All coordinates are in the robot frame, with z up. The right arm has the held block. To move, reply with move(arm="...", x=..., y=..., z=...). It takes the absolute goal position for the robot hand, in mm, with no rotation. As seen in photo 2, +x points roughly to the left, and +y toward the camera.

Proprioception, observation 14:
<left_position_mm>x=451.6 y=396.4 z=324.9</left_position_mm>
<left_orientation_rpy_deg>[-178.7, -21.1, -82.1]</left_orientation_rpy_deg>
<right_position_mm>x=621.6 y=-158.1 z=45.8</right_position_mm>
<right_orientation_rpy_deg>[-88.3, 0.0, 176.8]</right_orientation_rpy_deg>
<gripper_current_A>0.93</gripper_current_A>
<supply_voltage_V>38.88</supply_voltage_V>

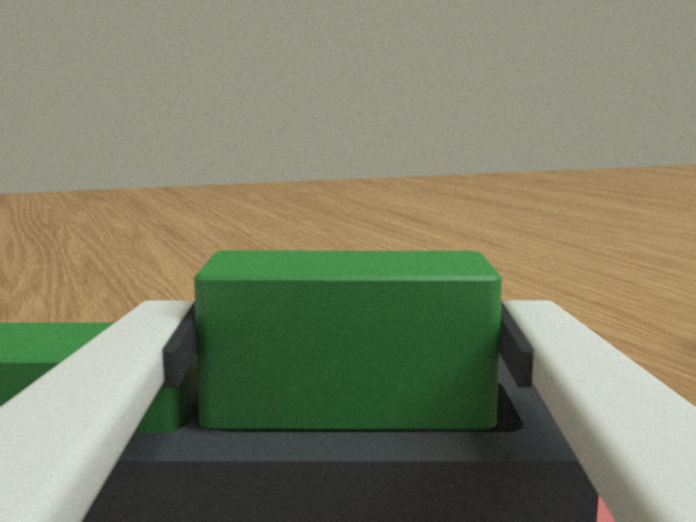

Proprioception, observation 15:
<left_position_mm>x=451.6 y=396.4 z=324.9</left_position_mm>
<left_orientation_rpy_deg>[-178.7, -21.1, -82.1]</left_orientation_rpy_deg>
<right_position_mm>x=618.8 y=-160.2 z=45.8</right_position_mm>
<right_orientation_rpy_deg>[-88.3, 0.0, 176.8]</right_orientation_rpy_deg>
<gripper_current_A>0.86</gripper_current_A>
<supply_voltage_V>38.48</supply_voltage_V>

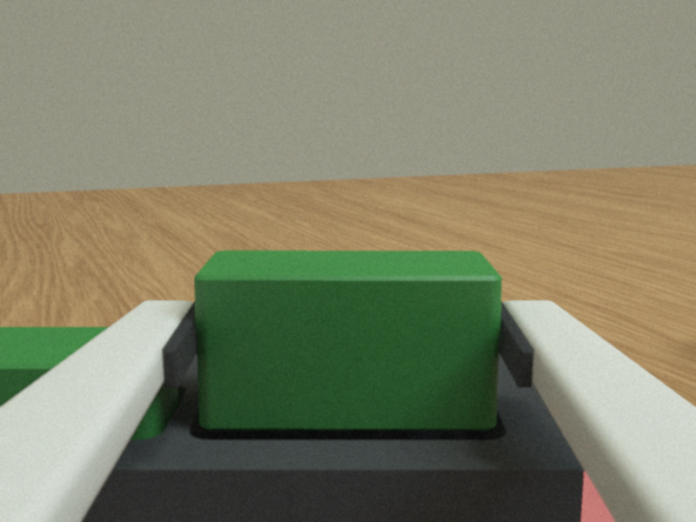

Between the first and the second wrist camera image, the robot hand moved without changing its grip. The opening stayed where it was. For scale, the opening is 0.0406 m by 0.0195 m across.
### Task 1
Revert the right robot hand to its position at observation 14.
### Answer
move(arm="right", x=621.6, y=-158.1, z=45.8)
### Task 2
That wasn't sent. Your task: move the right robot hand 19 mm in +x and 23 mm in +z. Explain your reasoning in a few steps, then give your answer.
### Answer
Now at x=618.8 y=-160.2 z=45.8
Move by x=19.0 y=0.0 z=23.0
x: 618.8 + 19.0 = 637.8
y: -160.2 + 0.0 = -160.2
z: 45.8 + 23.0 = 68.8
=> move(arm="right", x=637.8, y=-160.2, z=68.8)
